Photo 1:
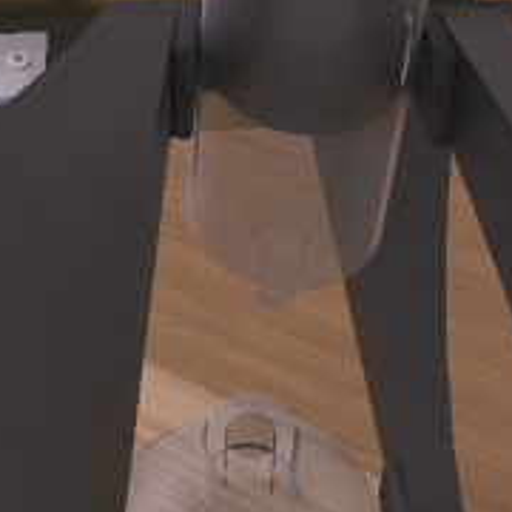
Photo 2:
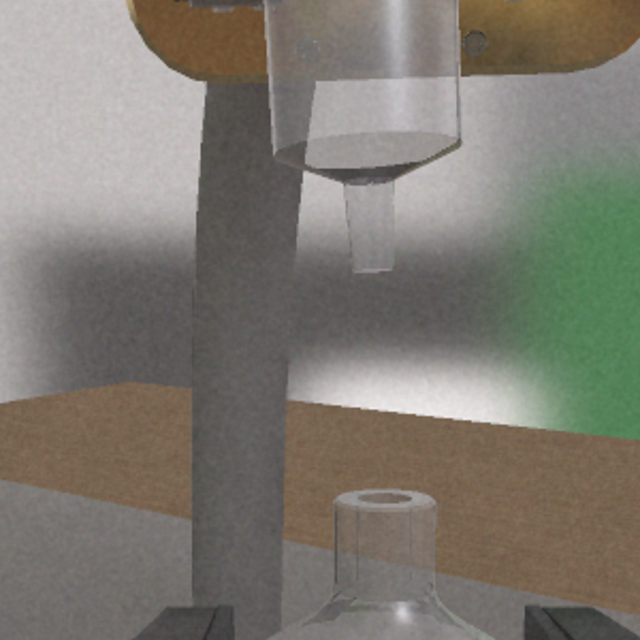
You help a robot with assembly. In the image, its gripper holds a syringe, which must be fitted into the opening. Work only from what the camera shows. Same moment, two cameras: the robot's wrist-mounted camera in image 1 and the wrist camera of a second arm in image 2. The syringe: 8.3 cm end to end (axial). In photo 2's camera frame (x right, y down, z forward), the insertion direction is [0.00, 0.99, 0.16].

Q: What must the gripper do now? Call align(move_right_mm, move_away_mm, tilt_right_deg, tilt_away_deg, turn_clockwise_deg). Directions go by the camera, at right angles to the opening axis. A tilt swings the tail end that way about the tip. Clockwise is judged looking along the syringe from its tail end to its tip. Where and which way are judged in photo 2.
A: align(1.5, 0.0, 3, 0, 0)
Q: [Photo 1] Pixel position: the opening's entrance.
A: x=251, y=435
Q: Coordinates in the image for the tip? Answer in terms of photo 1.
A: x=272, y=291
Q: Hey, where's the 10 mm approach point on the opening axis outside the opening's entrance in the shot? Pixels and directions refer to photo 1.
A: x=254, y=380
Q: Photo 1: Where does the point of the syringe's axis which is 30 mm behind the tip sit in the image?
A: x=302, y=75
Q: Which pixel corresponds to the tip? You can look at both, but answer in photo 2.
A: x=372, y=270
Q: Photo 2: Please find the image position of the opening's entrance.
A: x=384, y=498
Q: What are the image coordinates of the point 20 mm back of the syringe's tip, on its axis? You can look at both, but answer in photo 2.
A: x=363, y=73
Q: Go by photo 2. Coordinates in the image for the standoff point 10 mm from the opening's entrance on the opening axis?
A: x=385, y=408
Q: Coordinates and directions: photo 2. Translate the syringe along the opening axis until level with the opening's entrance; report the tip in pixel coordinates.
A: x=371, y=497
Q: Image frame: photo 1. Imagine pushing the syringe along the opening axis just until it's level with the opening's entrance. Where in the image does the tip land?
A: x=264, y=435
